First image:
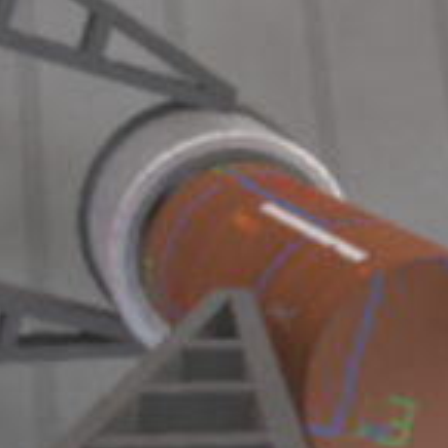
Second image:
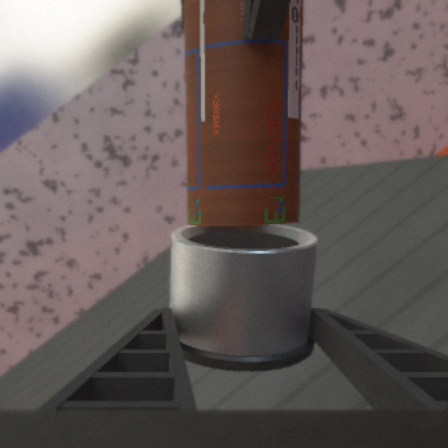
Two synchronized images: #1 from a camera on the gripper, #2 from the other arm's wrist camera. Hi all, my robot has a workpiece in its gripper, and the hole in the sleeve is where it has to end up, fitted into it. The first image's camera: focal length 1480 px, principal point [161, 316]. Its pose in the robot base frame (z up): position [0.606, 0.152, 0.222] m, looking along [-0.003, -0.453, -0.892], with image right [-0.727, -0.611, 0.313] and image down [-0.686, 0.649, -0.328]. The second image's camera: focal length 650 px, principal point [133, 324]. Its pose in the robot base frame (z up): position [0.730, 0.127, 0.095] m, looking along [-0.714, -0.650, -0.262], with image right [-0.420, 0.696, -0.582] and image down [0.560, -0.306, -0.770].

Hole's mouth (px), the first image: [232, 257]
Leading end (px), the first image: [237, 258]
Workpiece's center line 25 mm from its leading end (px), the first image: [314, 309]
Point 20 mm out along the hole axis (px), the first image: [267, 296]
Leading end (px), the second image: [242, 222]
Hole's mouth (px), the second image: [243, 234]
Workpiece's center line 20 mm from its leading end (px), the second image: [242, 129]
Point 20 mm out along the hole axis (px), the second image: [249, 142]
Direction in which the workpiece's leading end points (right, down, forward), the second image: [0.03, 0.98, 0.20]
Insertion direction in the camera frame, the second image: [0.00, 0.94, 0.34]
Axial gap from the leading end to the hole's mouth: 3 mm
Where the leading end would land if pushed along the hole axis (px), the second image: [241, 235]
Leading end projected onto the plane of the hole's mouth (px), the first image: [232, 253]
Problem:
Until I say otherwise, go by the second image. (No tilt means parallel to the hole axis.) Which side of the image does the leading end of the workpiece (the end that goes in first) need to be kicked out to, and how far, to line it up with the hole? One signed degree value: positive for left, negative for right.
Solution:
3°
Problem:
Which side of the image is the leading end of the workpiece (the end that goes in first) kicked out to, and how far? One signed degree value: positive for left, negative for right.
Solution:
-3°
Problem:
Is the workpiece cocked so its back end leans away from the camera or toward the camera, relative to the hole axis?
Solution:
Away
